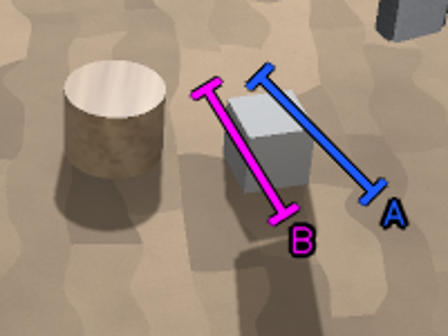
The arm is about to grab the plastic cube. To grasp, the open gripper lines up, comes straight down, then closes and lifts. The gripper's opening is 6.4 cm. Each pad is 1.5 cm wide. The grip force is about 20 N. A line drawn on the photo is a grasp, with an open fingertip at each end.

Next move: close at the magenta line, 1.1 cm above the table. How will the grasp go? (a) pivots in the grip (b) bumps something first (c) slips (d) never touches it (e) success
e
